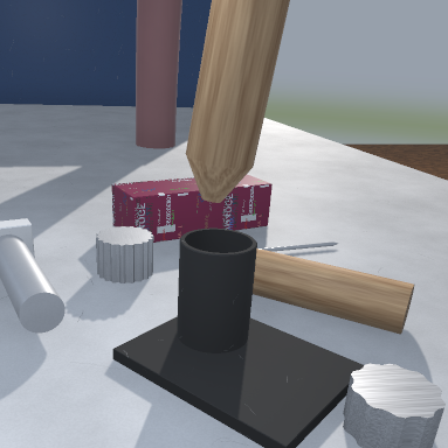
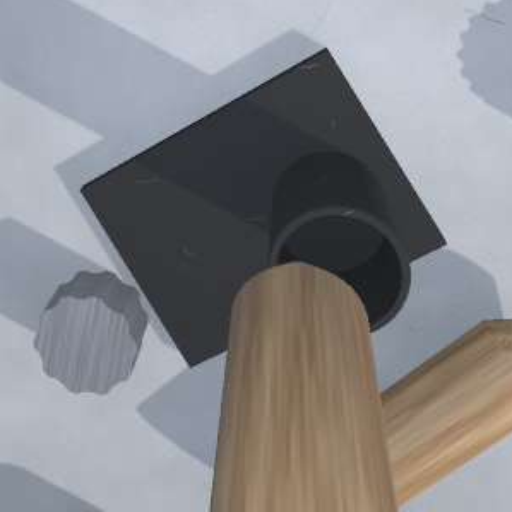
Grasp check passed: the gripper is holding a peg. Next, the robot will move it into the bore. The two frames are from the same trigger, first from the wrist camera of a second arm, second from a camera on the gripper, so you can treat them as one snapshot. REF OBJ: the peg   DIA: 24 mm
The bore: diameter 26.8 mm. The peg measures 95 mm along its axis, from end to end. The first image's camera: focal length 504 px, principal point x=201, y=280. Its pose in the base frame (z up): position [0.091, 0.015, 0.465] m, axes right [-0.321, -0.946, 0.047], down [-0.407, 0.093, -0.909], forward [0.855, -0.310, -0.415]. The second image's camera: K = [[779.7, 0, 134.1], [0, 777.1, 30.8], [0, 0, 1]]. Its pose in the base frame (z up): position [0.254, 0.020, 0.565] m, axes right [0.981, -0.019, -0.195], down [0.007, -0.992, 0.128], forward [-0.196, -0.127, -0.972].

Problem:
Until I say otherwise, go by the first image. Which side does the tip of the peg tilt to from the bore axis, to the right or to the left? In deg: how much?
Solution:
left, 8°

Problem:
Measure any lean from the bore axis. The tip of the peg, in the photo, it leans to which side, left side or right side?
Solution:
left

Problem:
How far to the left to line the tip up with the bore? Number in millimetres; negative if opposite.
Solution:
-4

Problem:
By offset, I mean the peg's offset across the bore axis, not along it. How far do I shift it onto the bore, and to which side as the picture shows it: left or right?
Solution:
4 mm to the right

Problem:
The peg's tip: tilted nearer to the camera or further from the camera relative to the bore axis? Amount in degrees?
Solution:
nearer, 3°

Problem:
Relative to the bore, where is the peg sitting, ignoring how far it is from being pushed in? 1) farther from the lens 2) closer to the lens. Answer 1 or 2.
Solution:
2

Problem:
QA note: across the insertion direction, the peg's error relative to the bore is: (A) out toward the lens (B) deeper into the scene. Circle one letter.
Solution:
A
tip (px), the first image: x=211, y=199
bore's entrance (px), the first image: x=218, y=240
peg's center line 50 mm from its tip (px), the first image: x=241, y=50
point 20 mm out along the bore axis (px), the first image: x=221, y=190
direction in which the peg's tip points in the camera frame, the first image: [-0.18, 0.91, 0.36]
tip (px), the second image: x=297, y=277
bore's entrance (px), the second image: x=338, y=273
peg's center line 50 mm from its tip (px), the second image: x=302, y=488
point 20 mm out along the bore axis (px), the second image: x=344, y=318
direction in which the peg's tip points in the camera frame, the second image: [0.18, -0.27, 0.94]
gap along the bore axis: 19 mm
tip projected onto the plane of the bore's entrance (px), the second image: x=296, y=239
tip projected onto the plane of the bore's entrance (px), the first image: x=208, y=249
